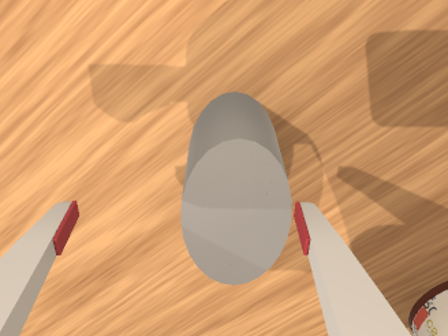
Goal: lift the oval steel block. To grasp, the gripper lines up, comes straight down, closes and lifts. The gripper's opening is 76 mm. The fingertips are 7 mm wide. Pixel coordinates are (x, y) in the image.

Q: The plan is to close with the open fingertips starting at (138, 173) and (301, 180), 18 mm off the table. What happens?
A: It's held firmly, and lifts cleanly.
